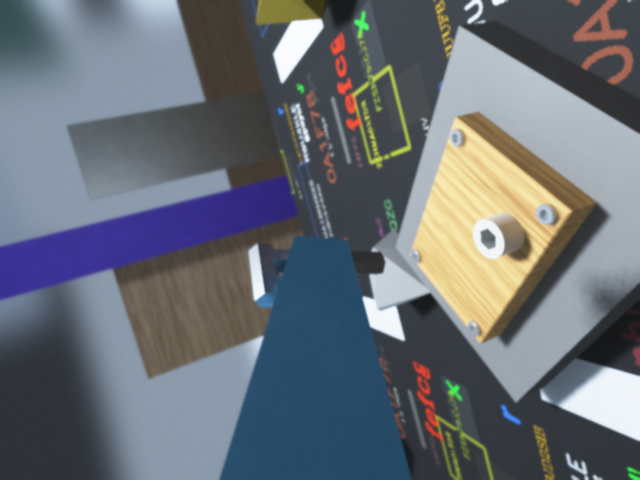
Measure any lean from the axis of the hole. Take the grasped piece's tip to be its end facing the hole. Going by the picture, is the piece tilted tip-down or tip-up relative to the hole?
tip-down
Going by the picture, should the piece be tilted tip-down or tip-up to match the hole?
tip-up
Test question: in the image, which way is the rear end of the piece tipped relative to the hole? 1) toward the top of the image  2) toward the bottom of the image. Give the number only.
1
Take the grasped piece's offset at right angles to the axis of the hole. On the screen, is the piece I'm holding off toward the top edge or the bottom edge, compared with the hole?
top
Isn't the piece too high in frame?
Yes
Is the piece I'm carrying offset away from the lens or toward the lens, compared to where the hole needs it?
It's offset toward the lens.
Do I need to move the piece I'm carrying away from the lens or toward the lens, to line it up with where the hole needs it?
I need to move it away from the lens.
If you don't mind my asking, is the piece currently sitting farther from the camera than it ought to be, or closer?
closer
